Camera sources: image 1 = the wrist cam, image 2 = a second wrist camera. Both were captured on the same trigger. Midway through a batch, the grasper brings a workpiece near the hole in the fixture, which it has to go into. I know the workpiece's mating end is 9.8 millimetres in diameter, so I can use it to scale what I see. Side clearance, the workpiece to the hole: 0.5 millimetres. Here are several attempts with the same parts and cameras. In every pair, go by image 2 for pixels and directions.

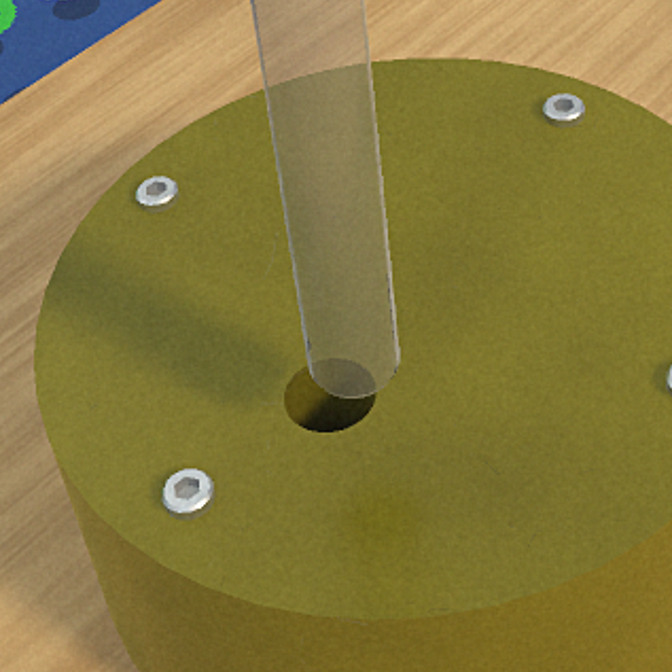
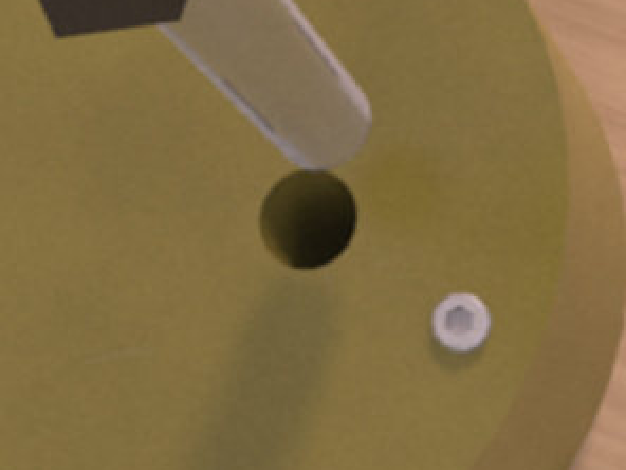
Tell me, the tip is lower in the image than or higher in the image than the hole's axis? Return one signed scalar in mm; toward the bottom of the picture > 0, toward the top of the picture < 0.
-5.9
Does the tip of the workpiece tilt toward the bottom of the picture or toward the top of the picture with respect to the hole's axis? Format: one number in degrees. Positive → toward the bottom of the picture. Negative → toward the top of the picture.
2
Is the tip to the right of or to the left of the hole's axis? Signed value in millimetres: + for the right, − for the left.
6.2
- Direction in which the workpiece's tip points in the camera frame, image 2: [0.34, 0.38, 0.86]
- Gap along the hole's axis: 13.1 mm

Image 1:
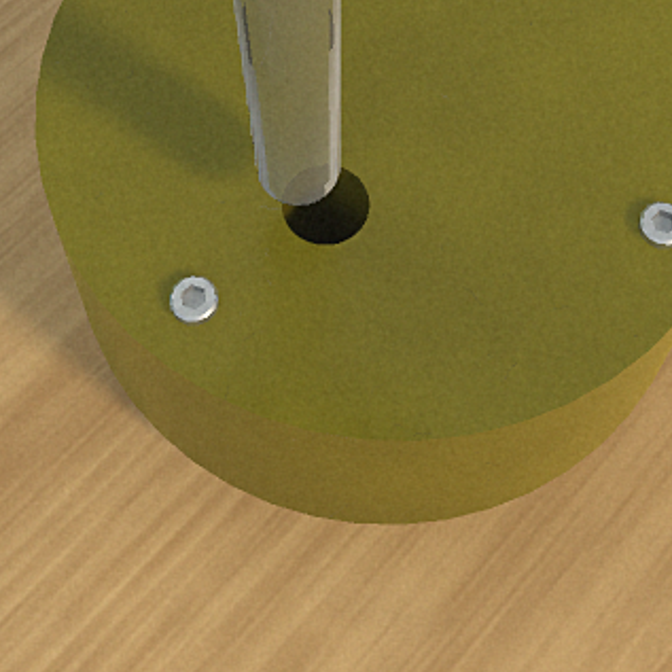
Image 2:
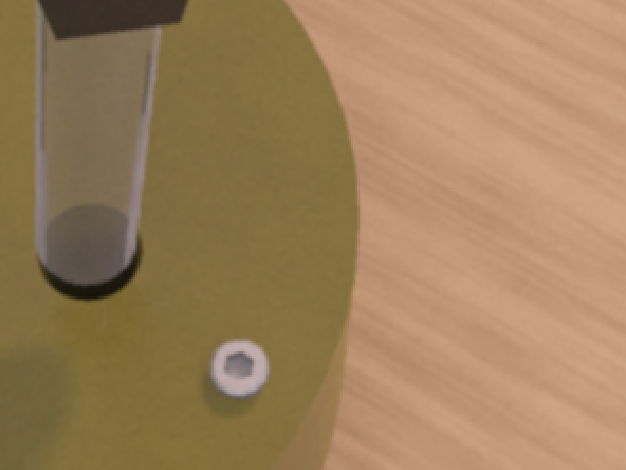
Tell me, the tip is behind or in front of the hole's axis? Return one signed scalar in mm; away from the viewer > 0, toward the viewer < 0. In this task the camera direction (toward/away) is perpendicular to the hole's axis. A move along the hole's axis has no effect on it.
-3.2
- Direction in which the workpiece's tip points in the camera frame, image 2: [-0.07, 0.55, 0.83]
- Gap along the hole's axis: 9.4 mm
